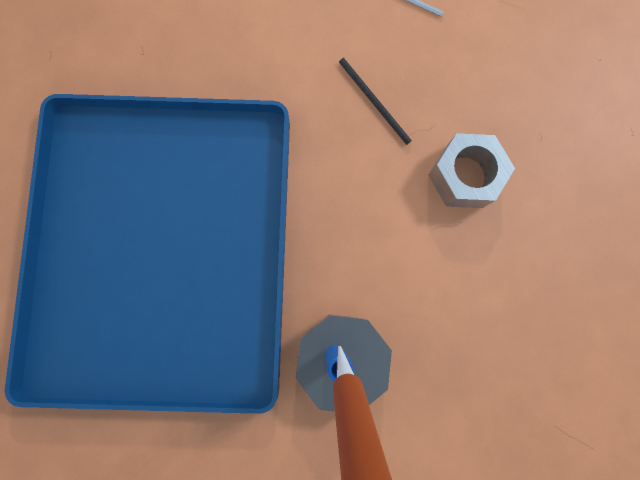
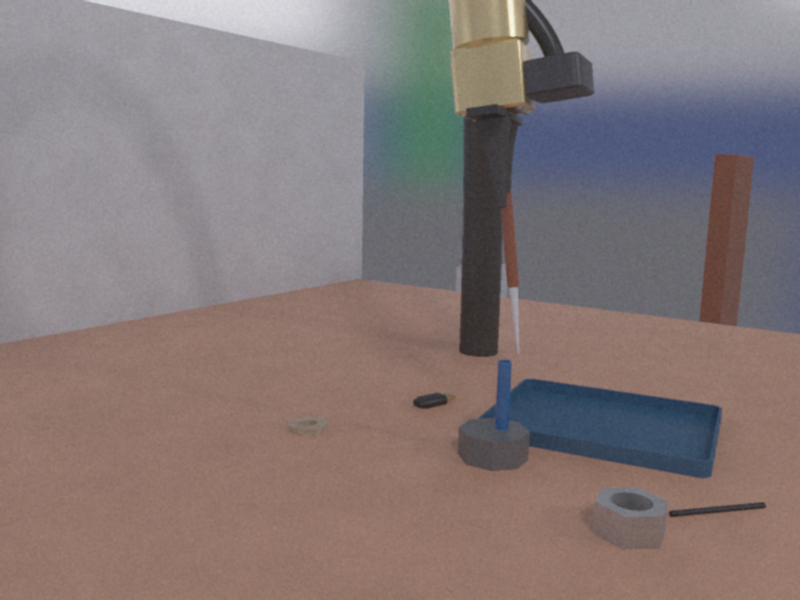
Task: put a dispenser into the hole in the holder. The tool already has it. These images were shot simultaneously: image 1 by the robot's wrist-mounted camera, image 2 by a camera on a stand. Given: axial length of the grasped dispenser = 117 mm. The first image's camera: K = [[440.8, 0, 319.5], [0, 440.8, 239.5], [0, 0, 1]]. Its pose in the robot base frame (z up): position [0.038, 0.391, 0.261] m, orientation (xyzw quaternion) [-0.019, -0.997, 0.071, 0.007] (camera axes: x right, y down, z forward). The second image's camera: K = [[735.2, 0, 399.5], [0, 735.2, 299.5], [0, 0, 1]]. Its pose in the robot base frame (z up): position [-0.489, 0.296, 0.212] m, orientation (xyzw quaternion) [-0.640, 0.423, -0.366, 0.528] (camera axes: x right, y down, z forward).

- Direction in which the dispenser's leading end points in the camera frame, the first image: [0.00, 0.01, 1.00]
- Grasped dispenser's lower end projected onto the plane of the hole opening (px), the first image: (338, 345)
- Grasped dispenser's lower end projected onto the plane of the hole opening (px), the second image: (518, 362)
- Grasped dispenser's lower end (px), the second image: (518, 354)
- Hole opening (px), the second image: (504, 361)
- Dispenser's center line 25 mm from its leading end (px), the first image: (343, 364)
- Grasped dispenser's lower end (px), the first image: (339, 347)

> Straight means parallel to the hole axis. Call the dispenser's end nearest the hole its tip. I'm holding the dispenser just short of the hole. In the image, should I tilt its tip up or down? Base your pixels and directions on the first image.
Down

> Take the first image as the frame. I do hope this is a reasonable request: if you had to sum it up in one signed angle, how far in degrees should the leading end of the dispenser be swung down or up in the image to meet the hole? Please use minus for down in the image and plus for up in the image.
-7.6°
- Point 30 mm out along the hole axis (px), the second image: (506, 321)
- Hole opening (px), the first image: (340, 370)

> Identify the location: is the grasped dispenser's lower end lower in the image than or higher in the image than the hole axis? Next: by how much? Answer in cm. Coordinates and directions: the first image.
1.0 cm higher

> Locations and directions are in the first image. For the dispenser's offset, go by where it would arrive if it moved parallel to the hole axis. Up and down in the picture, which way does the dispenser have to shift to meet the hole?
Down

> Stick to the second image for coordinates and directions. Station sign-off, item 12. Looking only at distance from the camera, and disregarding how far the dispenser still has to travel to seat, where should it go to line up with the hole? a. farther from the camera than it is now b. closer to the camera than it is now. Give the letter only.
a
